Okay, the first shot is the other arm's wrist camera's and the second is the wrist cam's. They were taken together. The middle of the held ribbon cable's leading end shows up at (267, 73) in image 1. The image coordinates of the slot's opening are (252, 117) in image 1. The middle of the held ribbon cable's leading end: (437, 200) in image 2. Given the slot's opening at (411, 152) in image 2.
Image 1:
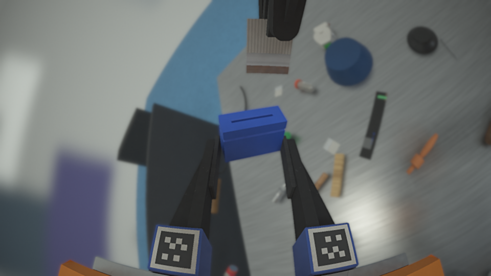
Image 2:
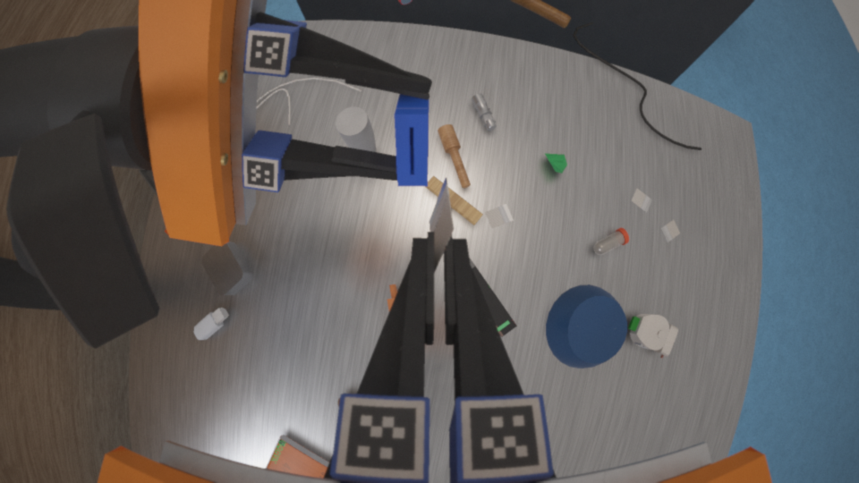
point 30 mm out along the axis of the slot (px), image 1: (257, 58)
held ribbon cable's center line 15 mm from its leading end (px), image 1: (269, 42)
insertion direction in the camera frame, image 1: [-0.03, 0.66, 0.75]
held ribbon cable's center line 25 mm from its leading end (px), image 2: (443, 252)
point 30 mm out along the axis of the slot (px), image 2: (406, 201)
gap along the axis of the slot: 17.2 mm
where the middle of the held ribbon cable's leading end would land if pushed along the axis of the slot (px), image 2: (437, 173)
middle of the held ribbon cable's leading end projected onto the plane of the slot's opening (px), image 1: (264, 102)
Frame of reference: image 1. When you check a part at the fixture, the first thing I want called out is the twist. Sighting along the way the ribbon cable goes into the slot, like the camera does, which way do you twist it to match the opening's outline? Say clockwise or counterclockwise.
counterclockwise
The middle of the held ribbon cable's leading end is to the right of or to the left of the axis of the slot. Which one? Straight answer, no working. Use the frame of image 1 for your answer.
right
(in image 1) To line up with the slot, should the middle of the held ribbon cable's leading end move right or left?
left
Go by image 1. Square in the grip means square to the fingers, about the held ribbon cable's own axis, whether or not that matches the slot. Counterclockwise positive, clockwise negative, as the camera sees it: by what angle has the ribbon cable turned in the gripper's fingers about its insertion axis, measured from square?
-15°
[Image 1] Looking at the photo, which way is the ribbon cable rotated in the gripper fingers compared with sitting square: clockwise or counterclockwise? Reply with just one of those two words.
clockwise
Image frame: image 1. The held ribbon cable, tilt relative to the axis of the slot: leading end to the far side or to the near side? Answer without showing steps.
near side
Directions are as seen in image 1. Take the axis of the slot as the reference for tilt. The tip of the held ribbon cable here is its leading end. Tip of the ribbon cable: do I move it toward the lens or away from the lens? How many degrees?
Away from the lens, 3°
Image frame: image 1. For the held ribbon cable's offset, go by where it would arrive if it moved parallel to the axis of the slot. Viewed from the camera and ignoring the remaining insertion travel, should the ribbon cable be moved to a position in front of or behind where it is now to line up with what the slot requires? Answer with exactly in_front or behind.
in_front
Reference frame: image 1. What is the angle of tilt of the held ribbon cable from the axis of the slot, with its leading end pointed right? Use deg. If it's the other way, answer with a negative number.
1
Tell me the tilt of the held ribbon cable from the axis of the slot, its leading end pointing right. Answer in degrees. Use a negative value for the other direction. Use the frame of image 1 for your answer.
1
